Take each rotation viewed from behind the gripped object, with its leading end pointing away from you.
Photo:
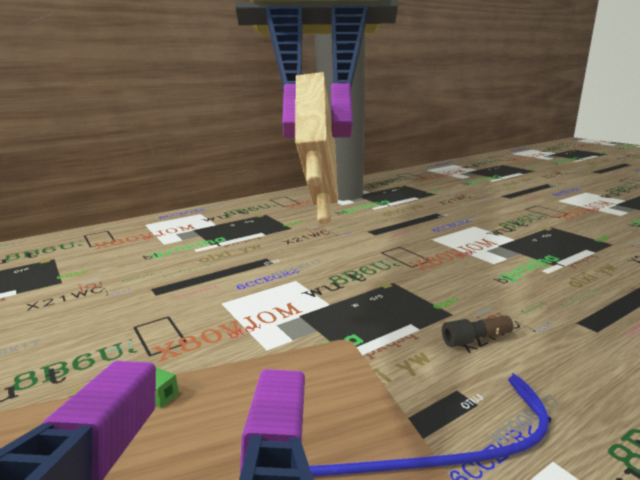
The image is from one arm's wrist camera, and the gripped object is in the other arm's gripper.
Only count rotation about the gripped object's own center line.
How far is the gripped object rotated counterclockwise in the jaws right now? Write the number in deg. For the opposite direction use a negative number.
-8
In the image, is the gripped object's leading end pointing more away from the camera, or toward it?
Toward
